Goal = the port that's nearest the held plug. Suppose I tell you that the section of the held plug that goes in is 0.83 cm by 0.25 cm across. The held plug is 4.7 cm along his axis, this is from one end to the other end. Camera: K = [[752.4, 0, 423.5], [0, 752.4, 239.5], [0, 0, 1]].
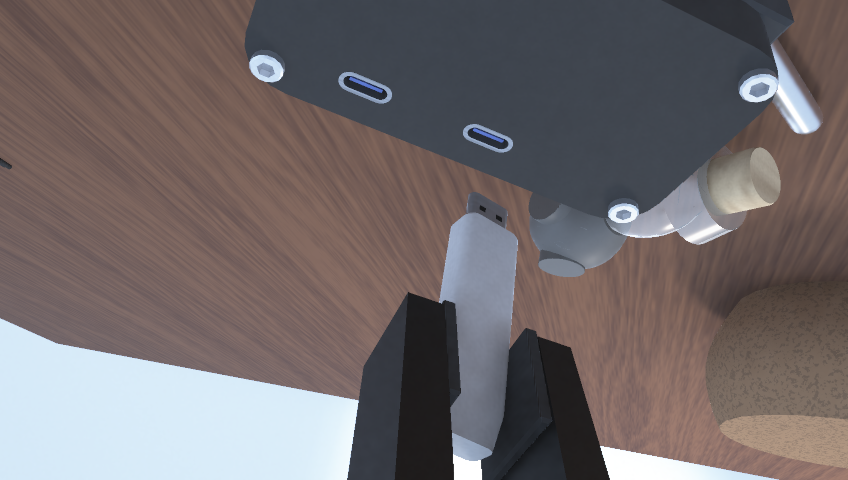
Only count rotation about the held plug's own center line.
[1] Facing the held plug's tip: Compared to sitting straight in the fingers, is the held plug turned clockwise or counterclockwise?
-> counterclockwise
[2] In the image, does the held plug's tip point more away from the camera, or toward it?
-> away
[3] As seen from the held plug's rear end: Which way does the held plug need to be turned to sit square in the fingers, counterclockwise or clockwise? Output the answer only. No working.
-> counterclockwise
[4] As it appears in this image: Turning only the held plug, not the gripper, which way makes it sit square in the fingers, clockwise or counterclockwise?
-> counterclockwise
